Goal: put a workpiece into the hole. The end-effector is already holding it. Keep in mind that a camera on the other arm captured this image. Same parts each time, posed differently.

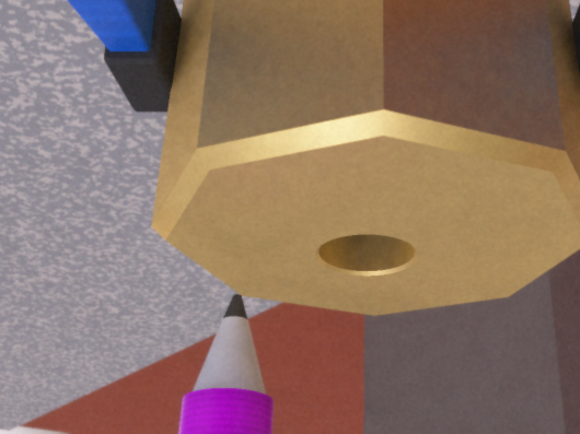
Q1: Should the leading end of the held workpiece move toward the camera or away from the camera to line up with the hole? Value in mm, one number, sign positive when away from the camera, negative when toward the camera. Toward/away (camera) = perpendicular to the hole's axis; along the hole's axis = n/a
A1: -4
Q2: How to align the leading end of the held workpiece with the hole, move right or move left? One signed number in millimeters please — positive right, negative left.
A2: 14
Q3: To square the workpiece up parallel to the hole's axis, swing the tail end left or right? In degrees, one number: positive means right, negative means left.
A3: 0
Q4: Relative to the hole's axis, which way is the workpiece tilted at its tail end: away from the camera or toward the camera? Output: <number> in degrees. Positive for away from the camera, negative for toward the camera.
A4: 0
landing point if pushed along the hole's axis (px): x=239, y=268

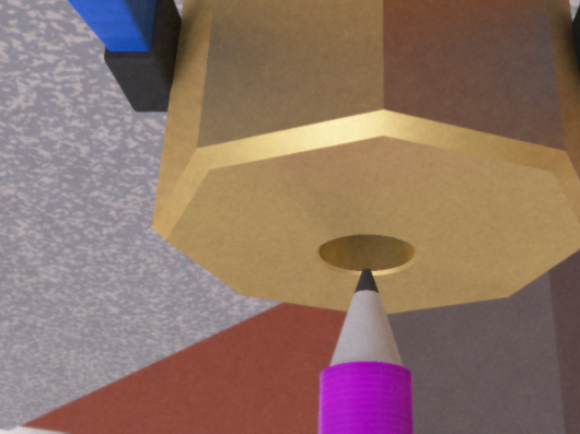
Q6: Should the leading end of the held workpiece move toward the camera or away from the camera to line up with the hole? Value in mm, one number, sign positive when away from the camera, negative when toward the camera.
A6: 0
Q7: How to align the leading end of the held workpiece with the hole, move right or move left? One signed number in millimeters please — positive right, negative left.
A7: 0
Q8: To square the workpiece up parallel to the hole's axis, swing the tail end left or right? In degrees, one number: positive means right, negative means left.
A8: 0
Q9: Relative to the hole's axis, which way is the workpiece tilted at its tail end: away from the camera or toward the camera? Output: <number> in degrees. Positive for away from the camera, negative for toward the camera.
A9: 0
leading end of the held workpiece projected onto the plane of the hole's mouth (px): x=366, y=256

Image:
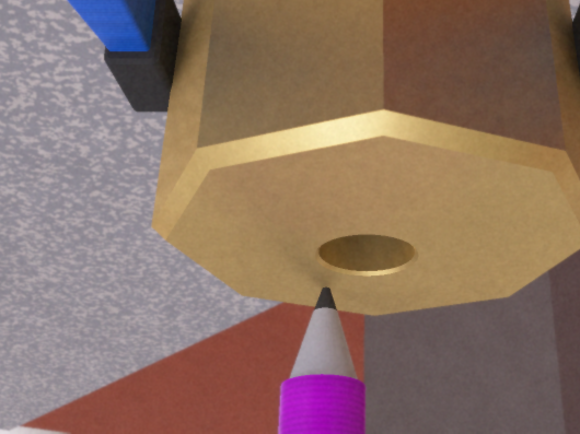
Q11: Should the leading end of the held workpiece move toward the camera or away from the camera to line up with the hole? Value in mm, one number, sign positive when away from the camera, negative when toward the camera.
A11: -9
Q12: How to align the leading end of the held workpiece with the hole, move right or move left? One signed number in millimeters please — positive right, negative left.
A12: 5
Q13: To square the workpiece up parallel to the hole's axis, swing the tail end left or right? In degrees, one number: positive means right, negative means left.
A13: 0
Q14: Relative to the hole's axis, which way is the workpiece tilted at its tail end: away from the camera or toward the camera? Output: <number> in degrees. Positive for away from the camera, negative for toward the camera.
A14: 0
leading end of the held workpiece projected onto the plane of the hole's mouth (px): x=326, y=287

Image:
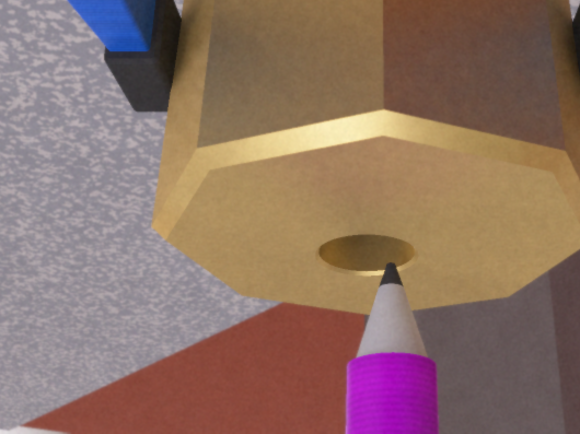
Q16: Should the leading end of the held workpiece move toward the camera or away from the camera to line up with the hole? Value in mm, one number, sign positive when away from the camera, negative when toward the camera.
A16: -2
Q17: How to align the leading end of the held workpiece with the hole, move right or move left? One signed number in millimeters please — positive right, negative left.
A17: -3
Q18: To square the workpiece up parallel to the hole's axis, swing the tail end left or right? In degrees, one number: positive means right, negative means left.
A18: 0
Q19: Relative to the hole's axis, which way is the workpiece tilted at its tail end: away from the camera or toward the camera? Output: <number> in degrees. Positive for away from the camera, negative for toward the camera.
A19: 0
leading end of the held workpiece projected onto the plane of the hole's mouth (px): x=391, y=262

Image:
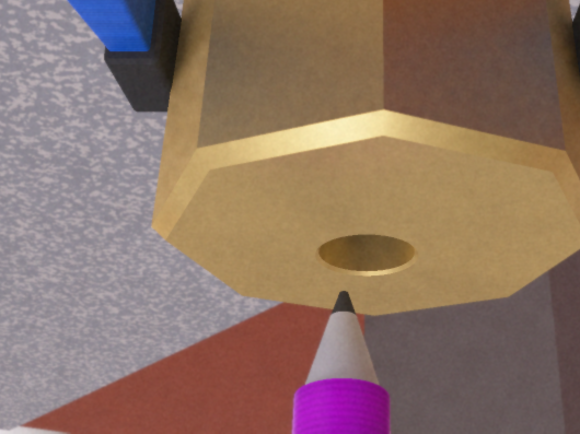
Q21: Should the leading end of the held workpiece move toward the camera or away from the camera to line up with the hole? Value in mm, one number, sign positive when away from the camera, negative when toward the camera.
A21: 1
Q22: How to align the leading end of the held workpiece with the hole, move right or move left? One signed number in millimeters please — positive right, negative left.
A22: 2
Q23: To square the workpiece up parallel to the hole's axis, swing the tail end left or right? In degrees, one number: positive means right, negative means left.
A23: 0
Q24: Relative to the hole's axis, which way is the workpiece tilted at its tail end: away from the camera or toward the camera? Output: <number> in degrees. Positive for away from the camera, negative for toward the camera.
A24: -7
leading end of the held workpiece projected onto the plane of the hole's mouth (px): x=344, y=251
